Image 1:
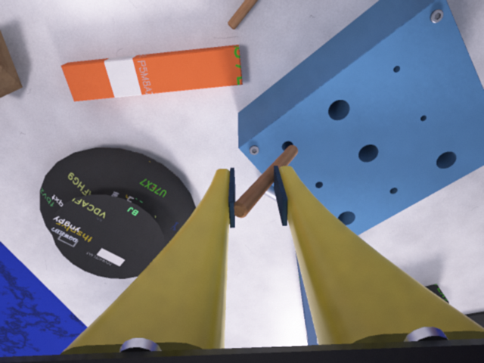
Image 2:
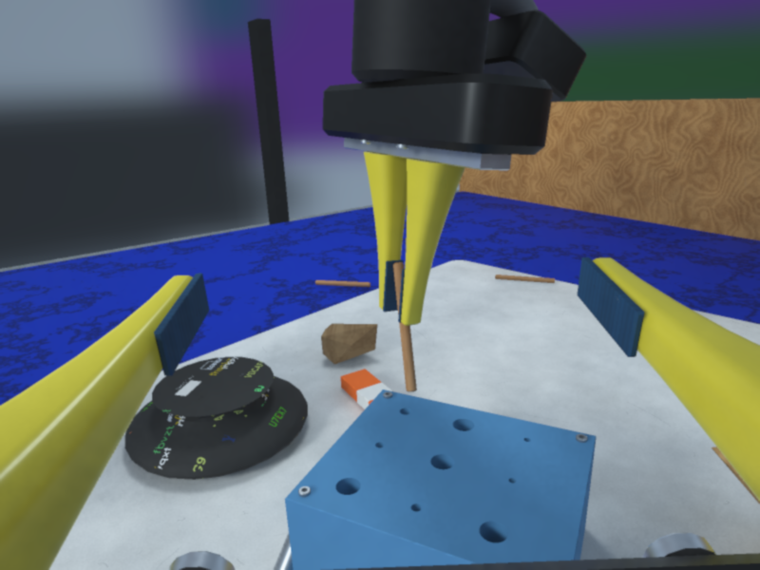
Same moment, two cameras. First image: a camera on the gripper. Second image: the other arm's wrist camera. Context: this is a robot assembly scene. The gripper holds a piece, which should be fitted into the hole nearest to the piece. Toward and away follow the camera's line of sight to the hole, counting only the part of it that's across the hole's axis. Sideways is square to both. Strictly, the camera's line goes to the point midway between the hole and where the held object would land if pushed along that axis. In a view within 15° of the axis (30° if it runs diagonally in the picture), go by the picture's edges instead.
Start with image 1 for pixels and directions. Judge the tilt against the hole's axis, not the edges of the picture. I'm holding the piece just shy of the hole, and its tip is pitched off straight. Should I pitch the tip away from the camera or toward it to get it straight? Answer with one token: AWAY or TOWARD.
TOWARD
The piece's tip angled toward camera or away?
away
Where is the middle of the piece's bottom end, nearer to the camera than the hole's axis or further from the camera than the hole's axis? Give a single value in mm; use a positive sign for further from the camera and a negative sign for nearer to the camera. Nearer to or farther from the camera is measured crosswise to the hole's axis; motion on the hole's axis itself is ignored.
-2.6
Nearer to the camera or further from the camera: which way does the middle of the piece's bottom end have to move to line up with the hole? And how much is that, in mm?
2.6 mm further
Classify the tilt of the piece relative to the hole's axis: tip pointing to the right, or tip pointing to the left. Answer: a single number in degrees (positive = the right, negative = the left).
+19.7
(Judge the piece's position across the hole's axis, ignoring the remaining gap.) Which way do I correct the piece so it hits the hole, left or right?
left
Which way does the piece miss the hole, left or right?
right
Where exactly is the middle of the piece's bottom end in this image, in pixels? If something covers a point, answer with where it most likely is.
(292, 150)
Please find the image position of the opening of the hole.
(287, 146)
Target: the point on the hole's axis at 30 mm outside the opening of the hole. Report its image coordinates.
(297, 178)
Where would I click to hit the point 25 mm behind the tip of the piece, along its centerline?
(276, 168)
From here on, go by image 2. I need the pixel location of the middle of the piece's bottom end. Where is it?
(411, 391)
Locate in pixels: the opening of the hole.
(405, 411)
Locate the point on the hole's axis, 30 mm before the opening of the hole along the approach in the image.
(404, 354)
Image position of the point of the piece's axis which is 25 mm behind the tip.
(406, 338)
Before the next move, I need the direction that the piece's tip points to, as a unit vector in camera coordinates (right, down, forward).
[0.10, 0.99, -0.08]
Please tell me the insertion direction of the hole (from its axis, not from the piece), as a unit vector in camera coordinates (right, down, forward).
[0.04, 0.94, 0.34]
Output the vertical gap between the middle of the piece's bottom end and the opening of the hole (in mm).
10.3
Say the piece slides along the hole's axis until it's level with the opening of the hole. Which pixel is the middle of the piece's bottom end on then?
(411, 410)
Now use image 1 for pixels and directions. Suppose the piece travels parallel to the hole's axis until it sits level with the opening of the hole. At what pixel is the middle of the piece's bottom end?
(289, 140)
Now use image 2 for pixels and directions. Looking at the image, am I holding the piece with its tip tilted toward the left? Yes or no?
No
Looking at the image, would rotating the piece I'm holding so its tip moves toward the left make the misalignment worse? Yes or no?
No
